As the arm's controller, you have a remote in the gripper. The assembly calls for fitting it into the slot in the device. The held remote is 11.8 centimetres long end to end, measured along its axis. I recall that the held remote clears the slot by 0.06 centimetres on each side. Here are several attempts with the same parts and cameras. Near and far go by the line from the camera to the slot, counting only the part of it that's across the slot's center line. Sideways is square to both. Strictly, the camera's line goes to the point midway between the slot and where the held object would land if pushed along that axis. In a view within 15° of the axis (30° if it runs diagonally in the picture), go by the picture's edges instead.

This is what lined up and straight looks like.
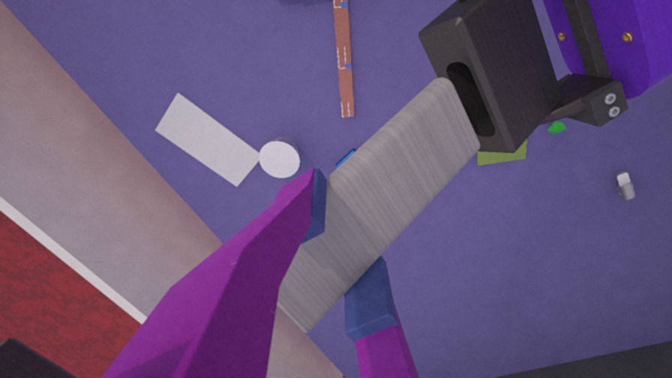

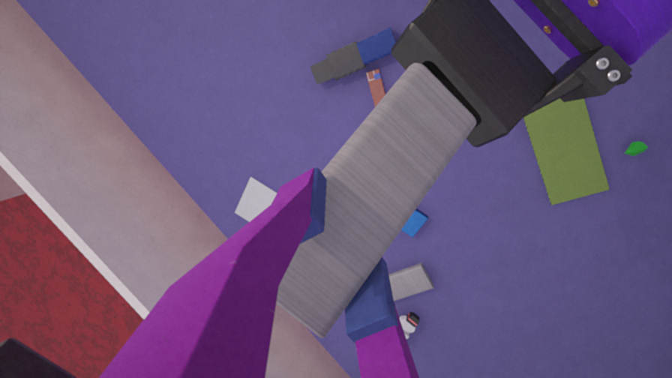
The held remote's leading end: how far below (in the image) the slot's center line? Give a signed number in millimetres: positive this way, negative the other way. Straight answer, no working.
-2

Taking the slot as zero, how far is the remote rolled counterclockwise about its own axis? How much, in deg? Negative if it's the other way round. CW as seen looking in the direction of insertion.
-5

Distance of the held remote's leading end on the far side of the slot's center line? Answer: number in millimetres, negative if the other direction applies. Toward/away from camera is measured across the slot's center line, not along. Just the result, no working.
-12
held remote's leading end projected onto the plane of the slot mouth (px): [459, 80]

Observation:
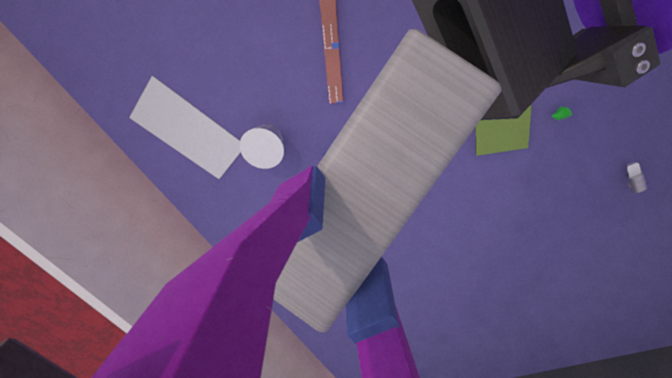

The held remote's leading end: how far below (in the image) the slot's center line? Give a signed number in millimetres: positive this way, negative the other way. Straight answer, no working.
0

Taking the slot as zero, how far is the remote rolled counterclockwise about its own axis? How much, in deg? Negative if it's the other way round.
29

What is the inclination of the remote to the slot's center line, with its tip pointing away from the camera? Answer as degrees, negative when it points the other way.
-23

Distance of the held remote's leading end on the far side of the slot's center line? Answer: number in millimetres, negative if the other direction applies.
0
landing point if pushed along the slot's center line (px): [464, 51]

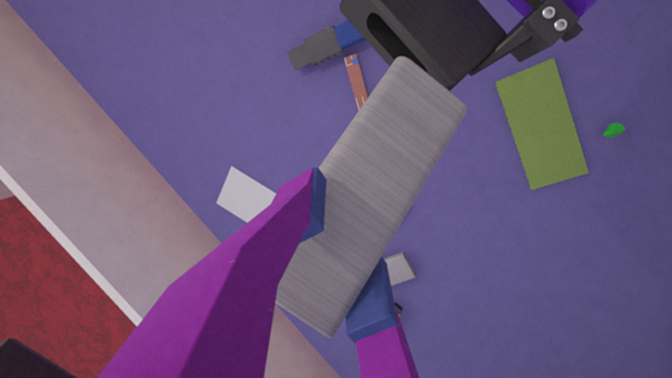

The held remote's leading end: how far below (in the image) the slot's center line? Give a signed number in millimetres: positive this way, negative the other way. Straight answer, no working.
24

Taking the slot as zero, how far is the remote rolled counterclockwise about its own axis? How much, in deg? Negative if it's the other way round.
-1

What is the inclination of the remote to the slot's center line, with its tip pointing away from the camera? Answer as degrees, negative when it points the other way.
0

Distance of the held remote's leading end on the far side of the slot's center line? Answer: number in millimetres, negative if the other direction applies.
-12
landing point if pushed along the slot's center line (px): [440, 77]

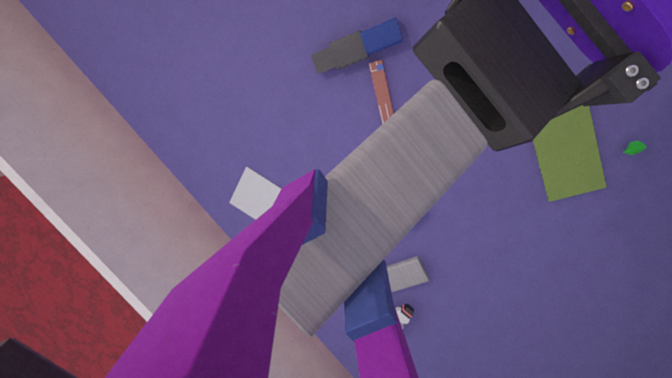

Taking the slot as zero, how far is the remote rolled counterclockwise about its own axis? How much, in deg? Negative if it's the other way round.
-2

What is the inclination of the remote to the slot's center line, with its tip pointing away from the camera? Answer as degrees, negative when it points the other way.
1

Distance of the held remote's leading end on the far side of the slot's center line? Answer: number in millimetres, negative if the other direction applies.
-2
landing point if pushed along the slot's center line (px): [476, 95]

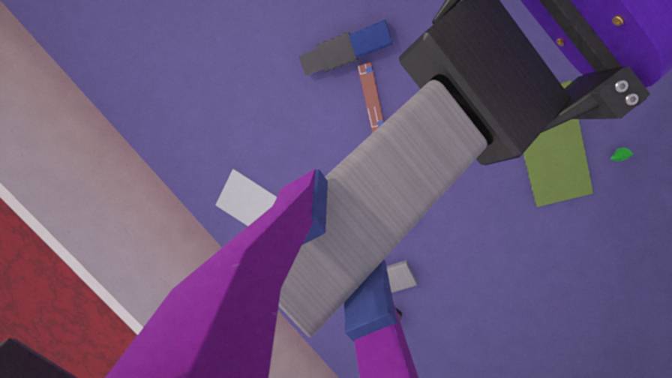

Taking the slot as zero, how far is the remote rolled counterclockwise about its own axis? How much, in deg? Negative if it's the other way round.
0

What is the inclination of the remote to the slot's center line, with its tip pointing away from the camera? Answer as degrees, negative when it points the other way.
0

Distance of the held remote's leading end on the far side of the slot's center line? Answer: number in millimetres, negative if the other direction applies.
0
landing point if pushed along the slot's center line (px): [460, 111]

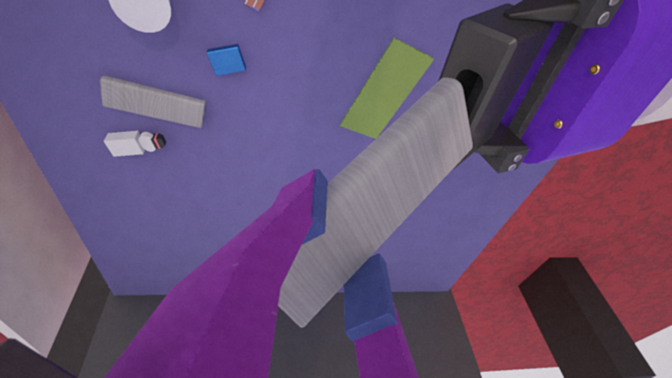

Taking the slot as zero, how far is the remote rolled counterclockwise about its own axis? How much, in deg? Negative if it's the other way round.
23

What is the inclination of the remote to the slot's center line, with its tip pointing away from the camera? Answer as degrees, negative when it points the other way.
-18

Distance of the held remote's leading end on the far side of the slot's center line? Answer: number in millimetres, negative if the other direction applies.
-4
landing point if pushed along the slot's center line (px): [464, 110]

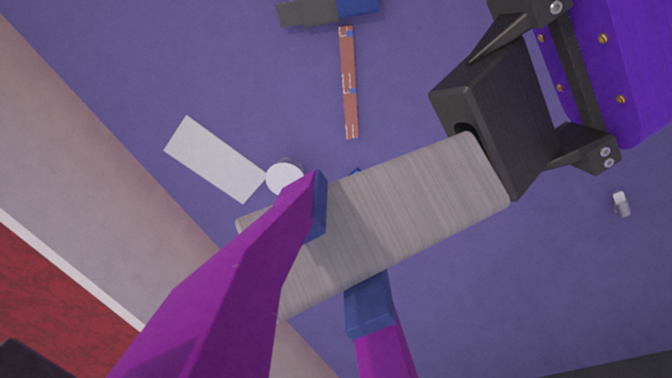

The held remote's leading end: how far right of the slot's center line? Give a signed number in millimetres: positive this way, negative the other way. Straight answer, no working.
7

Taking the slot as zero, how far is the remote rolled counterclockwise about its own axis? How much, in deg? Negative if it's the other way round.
30

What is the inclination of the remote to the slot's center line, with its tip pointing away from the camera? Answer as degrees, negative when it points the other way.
9

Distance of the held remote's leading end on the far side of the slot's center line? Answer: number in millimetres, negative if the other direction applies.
-8
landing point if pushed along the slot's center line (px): [495, 156]
